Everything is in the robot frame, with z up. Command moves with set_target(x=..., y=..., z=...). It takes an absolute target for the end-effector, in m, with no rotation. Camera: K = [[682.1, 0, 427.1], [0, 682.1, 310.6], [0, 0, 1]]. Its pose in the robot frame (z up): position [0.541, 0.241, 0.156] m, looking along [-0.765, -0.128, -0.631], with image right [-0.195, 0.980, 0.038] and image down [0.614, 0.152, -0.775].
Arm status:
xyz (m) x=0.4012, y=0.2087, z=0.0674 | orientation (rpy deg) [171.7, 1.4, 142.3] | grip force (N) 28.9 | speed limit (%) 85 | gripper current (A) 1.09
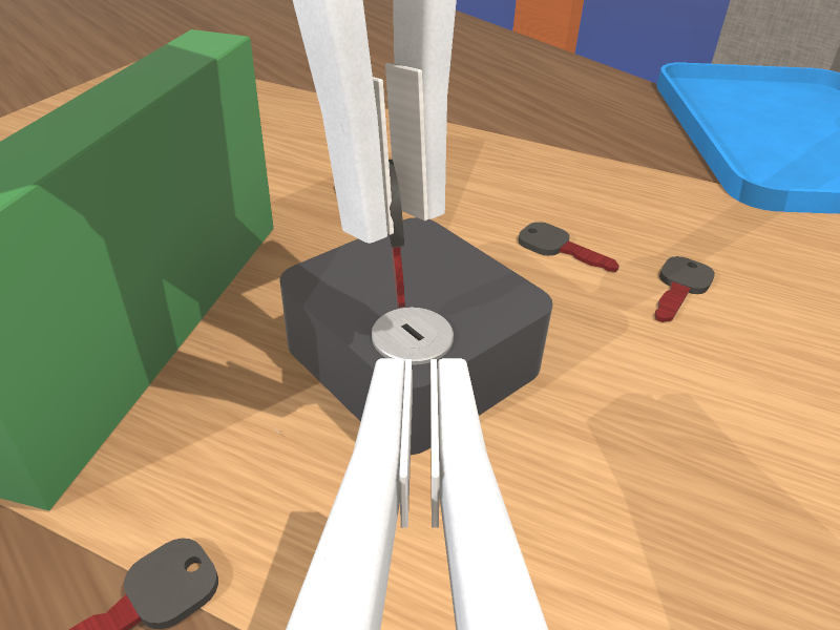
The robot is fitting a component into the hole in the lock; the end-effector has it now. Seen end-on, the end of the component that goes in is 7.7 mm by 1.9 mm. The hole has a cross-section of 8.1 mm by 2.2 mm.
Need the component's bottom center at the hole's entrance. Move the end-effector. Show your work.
Now at x=0.4012, y=0.2087, z=0.0674
Move by x=0.0012, y=0.0038, z=-0.0084
x: 0.4012 + 0.0012 = 0.4024
y: 0.2087 + 0.0038 = 0.2125
z: 0.0674 - 0.0084 = 0.0590
=> set_target(x=0.4024, y=0.2125, z=0.0590)
